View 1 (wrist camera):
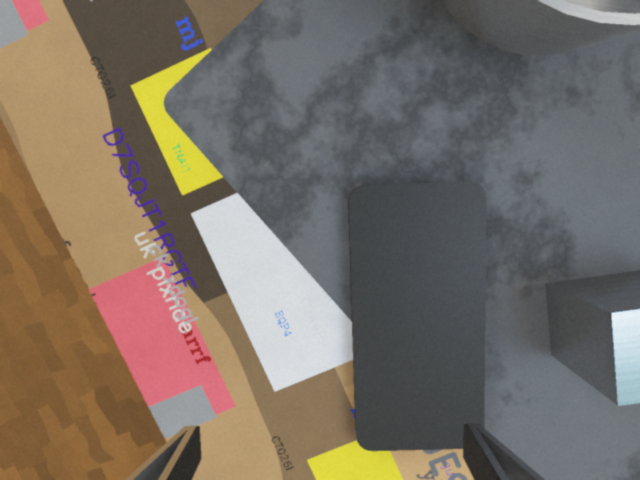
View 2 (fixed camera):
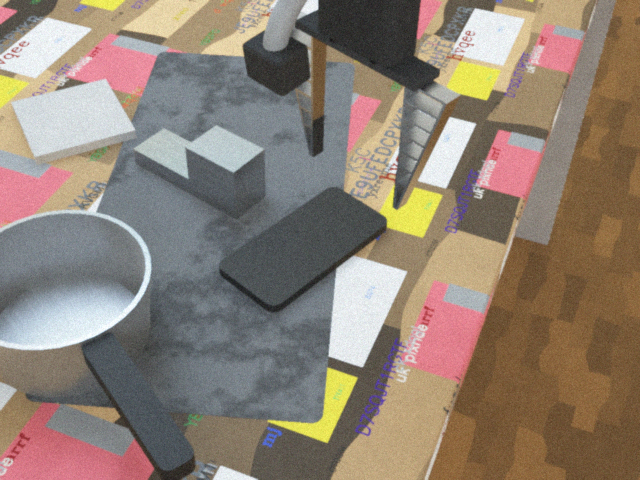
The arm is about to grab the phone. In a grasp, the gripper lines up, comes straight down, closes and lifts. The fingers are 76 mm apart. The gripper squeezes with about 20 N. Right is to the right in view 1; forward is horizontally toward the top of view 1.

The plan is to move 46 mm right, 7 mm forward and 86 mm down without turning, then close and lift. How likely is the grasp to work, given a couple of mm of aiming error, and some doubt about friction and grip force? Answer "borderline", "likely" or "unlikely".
unlikely

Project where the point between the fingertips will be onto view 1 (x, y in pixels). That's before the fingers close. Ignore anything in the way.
(424, 323)

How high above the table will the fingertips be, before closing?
12 mm

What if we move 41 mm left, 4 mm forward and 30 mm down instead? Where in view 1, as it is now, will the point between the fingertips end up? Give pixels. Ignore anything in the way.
(216, 380)
